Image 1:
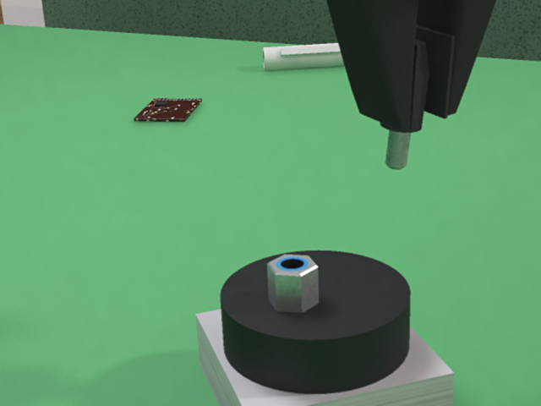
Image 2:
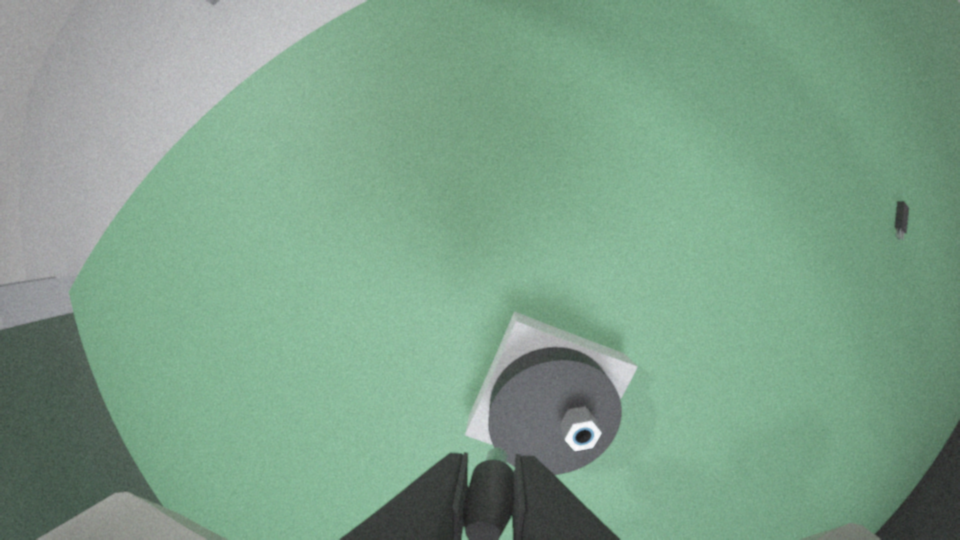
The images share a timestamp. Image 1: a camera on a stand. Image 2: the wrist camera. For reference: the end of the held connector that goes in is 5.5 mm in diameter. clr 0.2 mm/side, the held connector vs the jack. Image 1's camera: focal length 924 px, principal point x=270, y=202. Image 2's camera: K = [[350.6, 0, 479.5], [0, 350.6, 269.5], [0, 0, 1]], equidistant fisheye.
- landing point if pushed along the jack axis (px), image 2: x=498, y=418
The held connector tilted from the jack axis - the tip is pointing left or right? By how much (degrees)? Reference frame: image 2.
3° right
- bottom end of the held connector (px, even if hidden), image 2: x=497, y=454
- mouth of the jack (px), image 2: x=583, y=436
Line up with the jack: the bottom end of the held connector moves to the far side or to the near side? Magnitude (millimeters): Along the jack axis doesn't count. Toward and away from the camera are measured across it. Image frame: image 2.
14 mm to the far side
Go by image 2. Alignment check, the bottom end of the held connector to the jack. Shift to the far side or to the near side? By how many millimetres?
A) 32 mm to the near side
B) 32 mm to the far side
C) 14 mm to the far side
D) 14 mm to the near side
C
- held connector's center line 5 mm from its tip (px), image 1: x=397, y=148
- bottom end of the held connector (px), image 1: x=395, y=166
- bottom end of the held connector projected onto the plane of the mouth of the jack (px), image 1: x=394, y=240
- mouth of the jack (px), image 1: x=292, y=263
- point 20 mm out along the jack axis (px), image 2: x=596, y=472
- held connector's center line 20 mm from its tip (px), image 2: x=489, y=498
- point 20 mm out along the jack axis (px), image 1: x=289, y=189
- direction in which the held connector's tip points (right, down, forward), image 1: [-0.07, 0.91, 0.40]
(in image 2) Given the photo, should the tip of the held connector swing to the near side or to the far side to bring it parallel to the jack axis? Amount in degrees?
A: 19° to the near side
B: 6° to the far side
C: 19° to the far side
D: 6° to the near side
D
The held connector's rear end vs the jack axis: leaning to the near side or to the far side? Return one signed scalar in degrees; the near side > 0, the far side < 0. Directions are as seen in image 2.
6
